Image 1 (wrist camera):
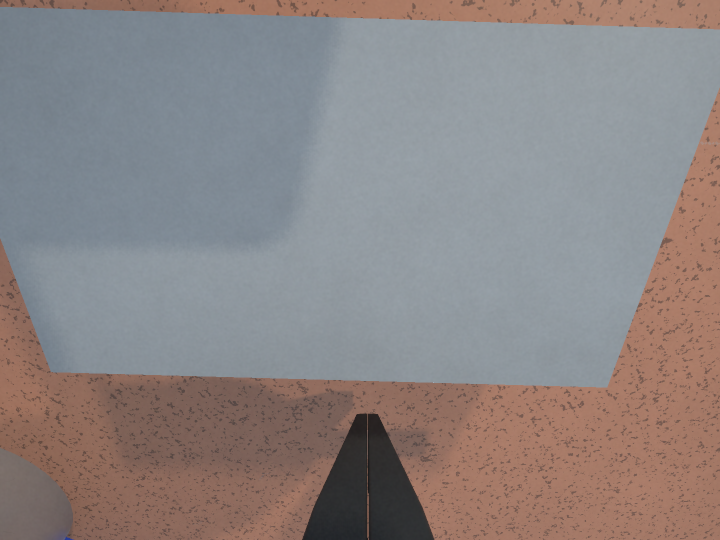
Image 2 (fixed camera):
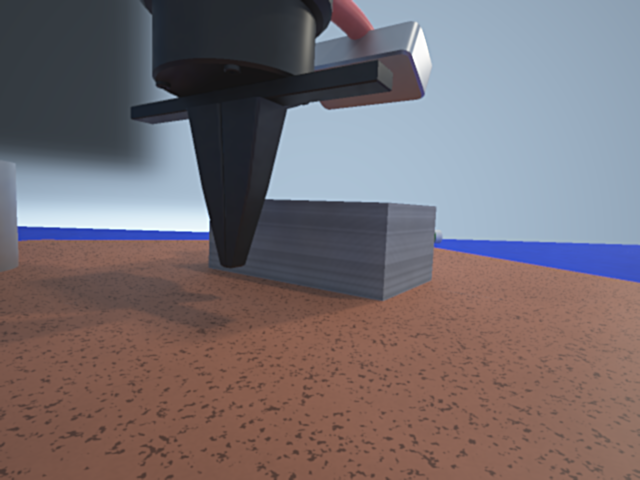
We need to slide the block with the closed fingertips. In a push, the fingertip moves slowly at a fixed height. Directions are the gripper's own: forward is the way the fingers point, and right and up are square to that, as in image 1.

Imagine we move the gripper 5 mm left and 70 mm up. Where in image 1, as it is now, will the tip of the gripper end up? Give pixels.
(341, 189)

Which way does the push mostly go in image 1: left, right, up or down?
up

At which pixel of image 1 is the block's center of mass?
(336, 195)

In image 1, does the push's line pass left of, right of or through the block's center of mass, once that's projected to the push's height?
Through it

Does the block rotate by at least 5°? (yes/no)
no
